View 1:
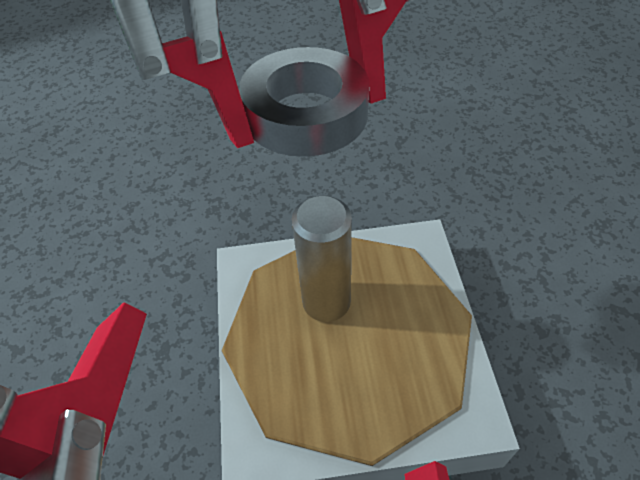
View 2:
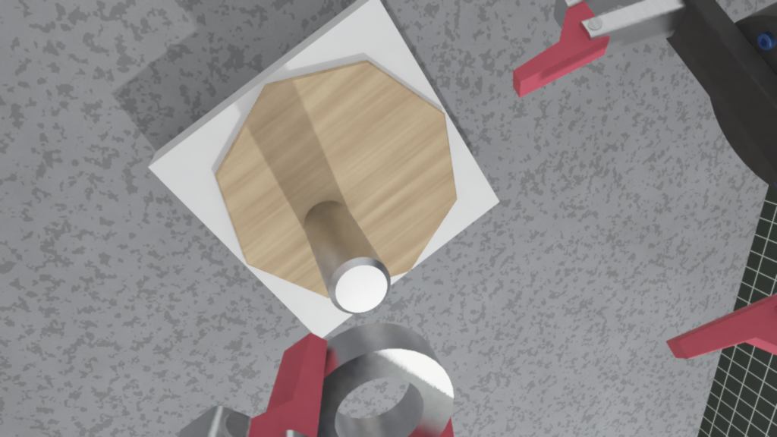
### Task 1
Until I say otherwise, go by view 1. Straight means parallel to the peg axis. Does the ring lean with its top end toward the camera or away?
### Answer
away

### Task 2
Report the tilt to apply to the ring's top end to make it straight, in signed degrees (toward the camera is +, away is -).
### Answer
+2°

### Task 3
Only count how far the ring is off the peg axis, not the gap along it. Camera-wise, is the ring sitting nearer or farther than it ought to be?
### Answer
farther

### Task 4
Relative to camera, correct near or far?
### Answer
Near

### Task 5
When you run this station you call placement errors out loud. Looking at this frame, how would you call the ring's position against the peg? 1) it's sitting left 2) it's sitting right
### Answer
1

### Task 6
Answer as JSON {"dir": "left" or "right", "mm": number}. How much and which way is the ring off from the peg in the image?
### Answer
{"dir": "left", "mm": 2.8}

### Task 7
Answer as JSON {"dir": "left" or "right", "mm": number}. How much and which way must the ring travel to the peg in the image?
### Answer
{"dir": "right", "mm": 2.8}
